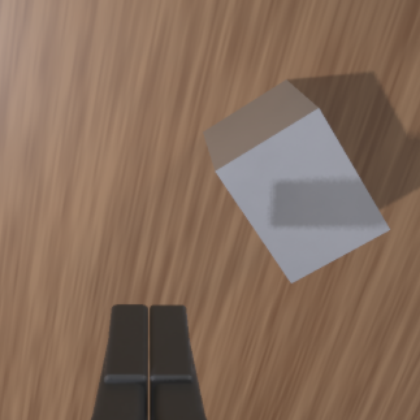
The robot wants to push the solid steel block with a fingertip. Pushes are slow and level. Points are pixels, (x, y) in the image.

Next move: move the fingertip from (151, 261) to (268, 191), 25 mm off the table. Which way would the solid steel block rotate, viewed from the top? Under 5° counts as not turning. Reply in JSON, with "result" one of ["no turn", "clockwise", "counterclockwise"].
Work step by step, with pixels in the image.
In the image, it goes mostly right.
The center of mass is at (288, 176).
The push's line passes through the center of mass.
Pushing right, through the center of mass, slides it with almost no turn.
Answer: {"result": "no turn"}
